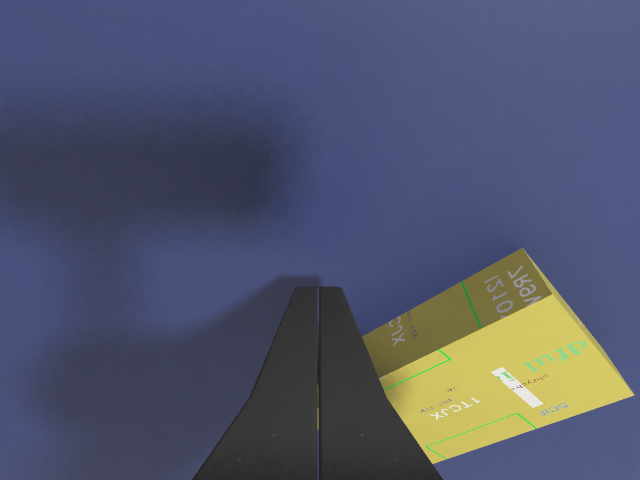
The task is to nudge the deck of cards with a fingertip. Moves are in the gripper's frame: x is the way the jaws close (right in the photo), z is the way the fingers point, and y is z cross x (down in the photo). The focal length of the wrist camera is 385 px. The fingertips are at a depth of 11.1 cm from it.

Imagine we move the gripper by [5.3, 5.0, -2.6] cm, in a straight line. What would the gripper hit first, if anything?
Nothing

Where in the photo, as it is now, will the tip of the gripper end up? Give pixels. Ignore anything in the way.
[486, 463]

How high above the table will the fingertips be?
3.9 cm

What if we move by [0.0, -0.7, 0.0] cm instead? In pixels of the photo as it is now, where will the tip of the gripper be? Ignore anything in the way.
[318, 274]

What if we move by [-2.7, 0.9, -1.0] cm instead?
[220, 339]

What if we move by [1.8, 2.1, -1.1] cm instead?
[379, 368]

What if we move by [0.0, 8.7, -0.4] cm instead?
[317, 443]

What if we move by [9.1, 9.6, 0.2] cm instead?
[522, 439]
